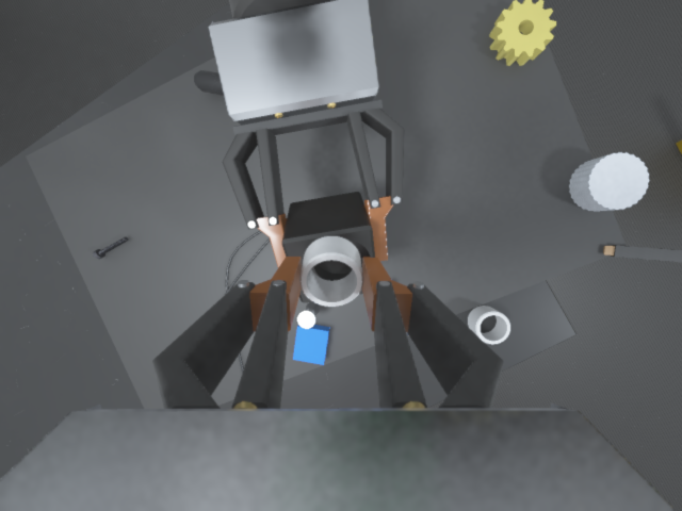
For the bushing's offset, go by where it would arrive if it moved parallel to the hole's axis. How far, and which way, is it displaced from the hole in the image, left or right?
6.7 mm left
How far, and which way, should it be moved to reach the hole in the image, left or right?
6.7 mm right
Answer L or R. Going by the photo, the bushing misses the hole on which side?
L
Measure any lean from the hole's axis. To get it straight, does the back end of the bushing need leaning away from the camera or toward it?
Away from the camera
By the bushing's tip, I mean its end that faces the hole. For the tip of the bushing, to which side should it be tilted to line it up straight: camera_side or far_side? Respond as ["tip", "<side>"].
["tip", "camera_side"]
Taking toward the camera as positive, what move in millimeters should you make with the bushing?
-12.0 mm
